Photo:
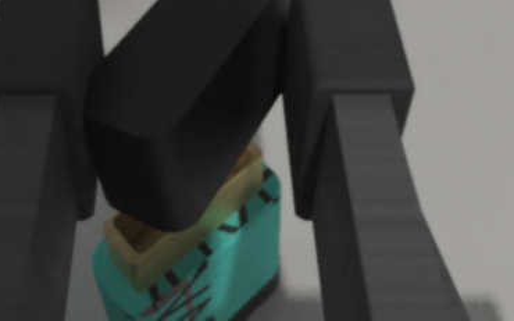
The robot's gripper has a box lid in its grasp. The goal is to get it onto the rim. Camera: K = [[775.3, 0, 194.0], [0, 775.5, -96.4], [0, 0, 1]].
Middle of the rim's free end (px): (185, 188)
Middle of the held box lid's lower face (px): (207, 122)
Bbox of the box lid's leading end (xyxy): [105, 36, 296, 234]
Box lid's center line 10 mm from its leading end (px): (194, 56)
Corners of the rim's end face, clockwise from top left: (99, 225), (230, 120), (265, 153), (132, 267)
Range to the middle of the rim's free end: 11.2 cm
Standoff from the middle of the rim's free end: 22.9 mm
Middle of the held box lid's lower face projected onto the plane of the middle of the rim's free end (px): (215, 222)
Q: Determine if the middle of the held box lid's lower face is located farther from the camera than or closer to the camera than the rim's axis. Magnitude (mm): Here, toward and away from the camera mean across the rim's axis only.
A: Closer, 5.2 mm
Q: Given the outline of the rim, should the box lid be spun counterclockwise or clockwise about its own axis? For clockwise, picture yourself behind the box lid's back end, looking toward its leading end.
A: Clockwise
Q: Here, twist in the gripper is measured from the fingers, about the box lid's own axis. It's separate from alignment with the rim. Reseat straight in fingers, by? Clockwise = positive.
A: -31.6°
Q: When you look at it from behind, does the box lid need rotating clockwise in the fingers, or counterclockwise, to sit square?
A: counterclockwise
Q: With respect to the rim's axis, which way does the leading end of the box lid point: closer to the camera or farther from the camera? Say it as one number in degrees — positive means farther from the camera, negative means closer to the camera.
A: -9.4
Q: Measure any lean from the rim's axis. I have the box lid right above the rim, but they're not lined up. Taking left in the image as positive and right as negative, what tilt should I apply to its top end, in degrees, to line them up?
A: -4.6°
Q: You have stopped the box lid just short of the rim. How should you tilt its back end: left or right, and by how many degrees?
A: Right, 4.6°
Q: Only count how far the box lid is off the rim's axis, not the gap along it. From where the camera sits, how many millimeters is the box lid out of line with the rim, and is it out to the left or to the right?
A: 3.6 mm, to the right
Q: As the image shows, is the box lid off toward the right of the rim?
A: Yes
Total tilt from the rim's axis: 10.5 degrees
